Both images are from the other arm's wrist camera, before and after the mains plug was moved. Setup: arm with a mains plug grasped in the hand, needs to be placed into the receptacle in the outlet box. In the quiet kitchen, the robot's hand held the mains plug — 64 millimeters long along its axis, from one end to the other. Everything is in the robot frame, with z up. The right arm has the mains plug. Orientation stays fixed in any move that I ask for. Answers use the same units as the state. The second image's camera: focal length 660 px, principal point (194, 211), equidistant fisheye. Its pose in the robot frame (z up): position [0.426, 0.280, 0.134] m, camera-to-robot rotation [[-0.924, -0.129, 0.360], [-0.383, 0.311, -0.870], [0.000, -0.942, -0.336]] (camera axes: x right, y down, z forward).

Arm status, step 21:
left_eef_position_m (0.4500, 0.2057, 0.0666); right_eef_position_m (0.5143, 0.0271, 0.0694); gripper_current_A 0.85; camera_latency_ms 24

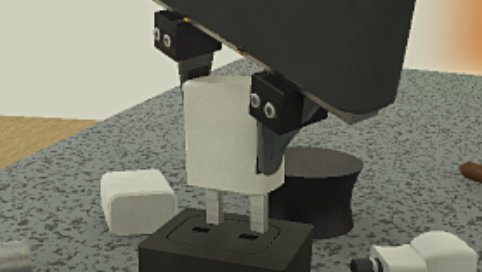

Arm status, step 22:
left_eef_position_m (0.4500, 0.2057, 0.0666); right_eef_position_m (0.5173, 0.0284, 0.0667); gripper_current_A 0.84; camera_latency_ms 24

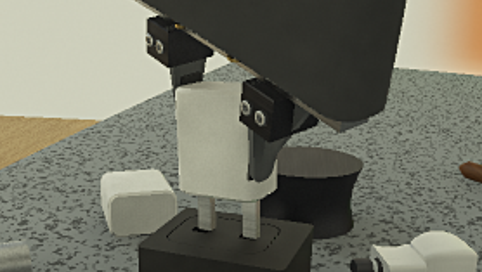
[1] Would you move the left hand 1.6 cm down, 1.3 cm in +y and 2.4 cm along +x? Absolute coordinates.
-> (0.4740, 0.2187, 0.0506)

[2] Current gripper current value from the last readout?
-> 0.84 A
